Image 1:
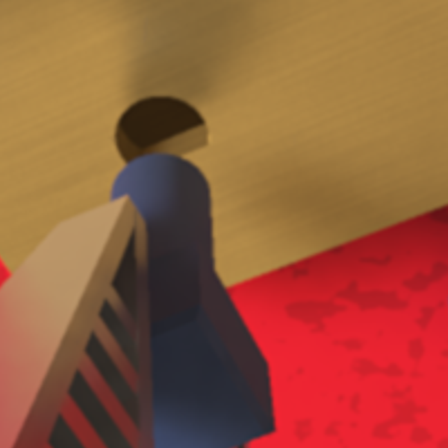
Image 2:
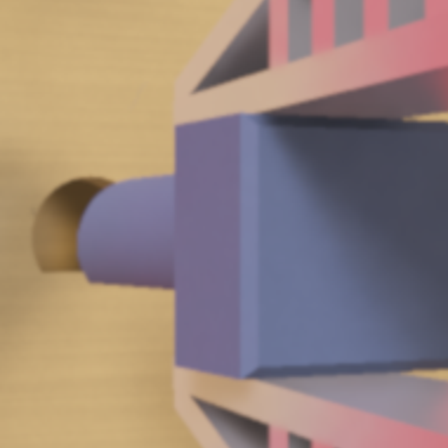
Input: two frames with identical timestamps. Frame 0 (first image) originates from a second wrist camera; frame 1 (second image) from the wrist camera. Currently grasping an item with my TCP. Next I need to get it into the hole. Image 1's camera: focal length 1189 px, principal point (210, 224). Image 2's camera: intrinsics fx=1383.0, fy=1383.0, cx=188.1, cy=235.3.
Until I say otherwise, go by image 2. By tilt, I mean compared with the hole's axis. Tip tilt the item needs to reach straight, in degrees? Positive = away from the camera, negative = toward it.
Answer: +2°
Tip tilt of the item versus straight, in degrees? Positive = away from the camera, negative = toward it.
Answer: -2°
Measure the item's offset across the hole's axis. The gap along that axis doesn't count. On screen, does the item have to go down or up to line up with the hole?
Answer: Up
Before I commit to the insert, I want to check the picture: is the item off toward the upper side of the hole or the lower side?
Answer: It's off toward the lower side in the picture.
